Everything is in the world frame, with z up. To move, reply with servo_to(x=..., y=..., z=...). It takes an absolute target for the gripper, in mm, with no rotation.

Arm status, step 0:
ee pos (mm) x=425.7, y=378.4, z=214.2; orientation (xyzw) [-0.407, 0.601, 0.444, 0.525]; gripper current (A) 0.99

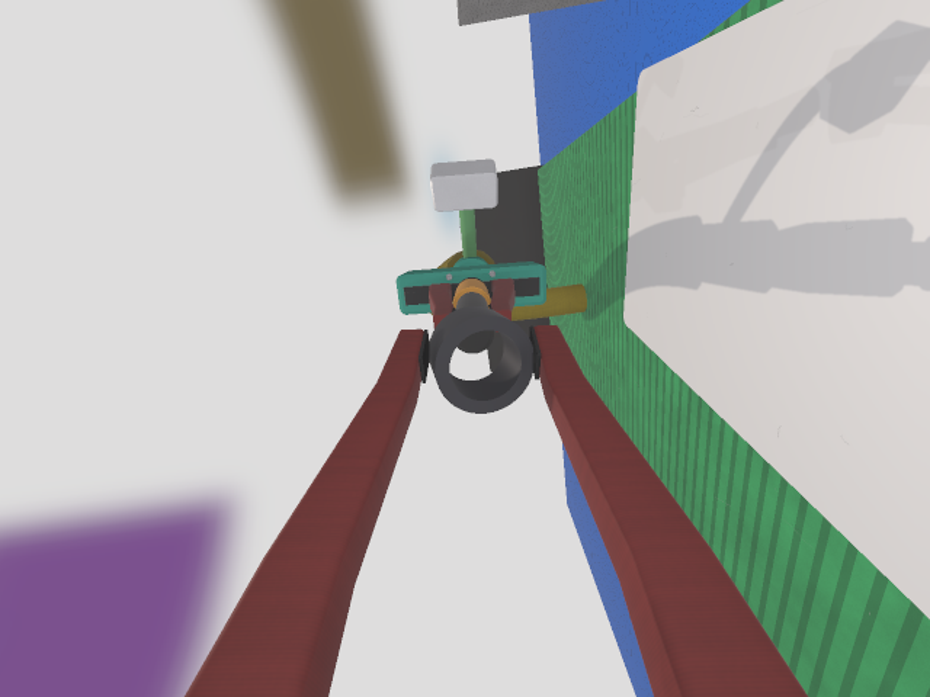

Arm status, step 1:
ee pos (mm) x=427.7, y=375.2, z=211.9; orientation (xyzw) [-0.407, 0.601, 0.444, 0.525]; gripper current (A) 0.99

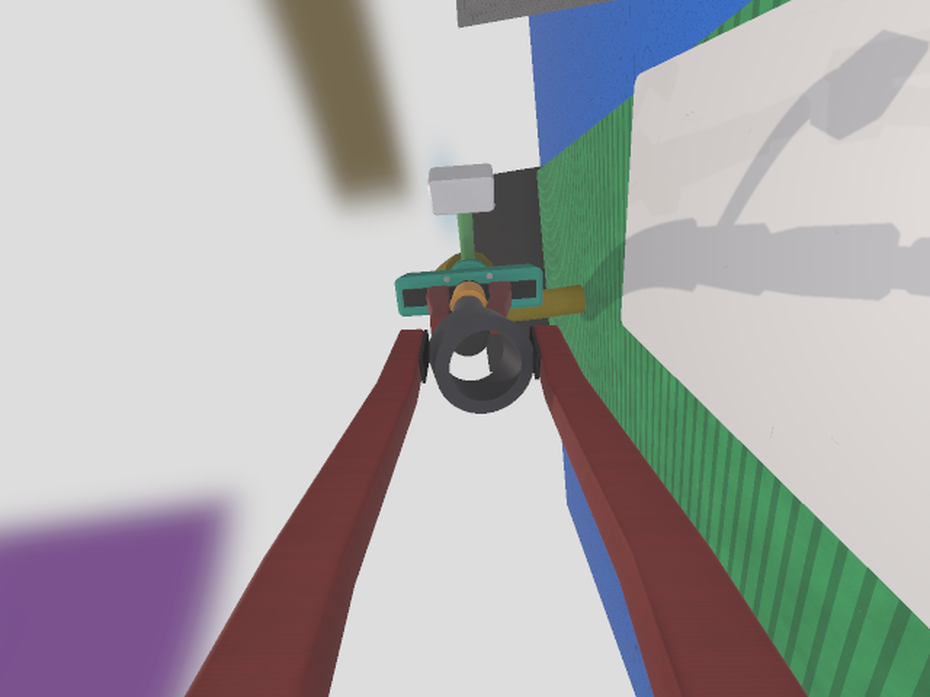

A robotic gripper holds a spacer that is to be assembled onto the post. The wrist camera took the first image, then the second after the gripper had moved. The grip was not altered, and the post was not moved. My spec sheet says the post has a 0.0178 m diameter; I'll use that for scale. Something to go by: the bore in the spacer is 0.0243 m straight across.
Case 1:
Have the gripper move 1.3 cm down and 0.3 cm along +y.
servo_to(x=427.7, y=378.2, z=198.9)
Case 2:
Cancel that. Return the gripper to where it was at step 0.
servo_to(x=425.7, y=378.4, z=214.2)
